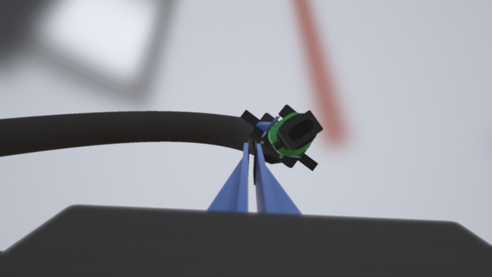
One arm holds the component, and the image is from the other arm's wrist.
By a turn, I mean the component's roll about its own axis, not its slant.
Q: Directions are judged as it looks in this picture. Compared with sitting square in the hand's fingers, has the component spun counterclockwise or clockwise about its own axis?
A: Clockwise
